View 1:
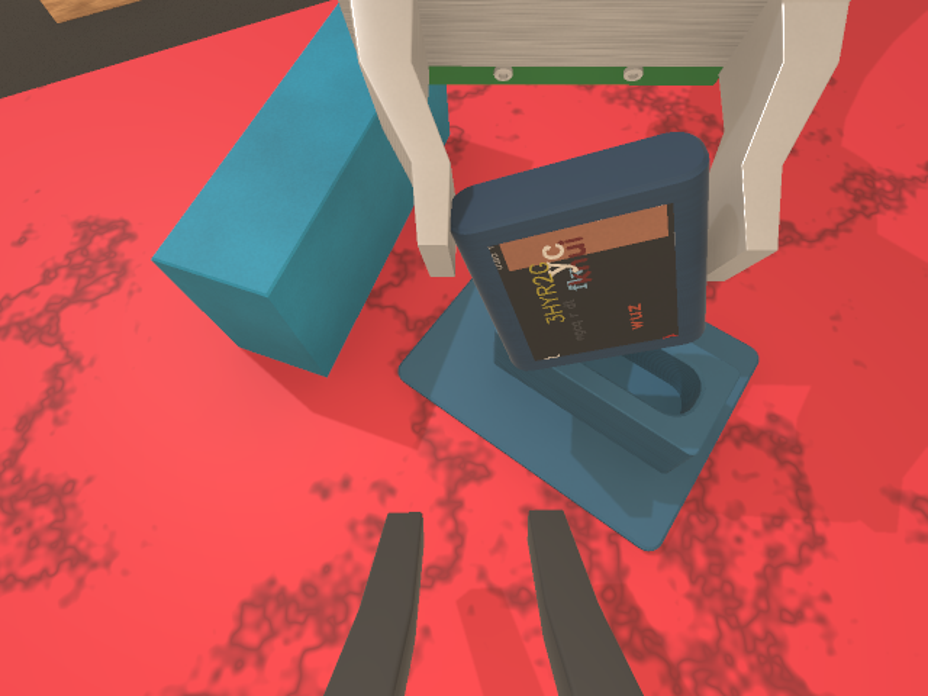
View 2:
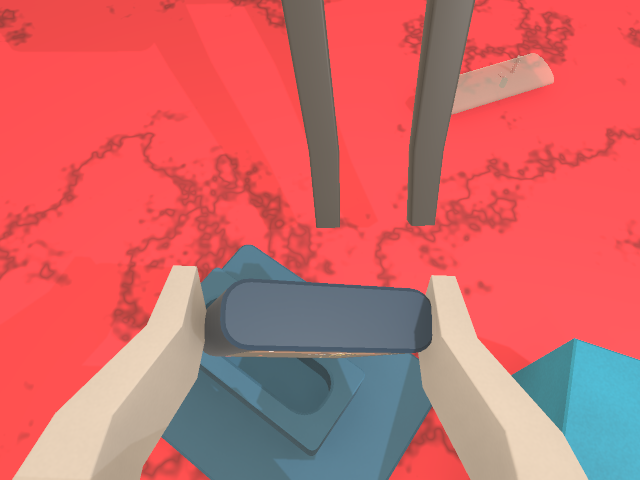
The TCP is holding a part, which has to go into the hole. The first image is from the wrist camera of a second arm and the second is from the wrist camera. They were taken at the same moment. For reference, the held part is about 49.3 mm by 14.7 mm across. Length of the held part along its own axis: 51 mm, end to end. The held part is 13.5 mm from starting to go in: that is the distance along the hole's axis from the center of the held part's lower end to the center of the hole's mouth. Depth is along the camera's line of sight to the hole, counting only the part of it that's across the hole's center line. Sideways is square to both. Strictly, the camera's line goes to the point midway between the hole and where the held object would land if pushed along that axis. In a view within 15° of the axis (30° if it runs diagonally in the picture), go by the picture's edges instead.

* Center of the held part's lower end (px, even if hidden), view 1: [602, 336]
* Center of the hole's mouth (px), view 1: [614, 349]
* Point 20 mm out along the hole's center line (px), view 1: [631, 317]
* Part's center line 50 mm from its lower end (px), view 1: [568, 184]
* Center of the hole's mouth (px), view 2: [261, 351]
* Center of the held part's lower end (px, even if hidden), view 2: [278, 332]
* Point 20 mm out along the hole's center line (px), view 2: [256, 334]
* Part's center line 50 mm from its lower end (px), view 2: [334, 317]
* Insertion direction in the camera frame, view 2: [-0.01, 0.46, 0.89]
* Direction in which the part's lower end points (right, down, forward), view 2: [-0.30, 0.25, 0.92]
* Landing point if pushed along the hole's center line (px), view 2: [280, 344]
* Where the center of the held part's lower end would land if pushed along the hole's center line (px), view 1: [593, 357]

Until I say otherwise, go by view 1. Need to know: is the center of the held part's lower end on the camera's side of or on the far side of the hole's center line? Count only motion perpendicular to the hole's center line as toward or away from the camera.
Camera's side

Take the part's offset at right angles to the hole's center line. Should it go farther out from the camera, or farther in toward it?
Farther out from the camera, 5.1 mm.

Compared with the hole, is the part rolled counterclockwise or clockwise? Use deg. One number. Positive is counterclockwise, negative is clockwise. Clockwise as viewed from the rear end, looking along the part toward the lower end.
38

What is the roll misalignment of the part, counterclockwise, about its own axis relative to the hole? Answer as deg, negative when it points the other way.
38

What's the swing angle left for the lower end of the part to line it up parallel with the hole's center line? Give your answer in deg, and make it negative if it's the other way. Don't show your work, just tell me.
21

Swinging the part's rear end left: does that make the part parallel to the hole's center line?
No

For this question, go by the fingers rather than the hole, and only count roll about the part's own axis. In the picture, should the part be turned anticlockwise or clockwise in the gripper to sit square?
clockwise

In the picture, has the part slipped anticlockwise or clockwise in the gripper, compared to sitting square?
anticlockwise

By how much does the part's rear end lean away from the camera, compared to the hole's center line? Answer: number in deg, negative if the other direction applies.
2

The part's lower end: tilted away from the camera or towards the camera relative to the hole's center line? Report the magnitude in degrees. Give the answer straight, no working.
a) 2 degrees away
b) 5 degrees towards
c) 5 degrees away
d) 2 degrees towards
d

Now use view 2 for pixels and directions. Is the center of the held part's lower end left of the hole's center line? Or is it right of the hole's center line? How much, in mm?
Right, 6.6 mm

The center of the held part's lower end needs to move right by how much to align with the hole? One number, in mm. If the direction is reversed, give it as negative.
-6.6
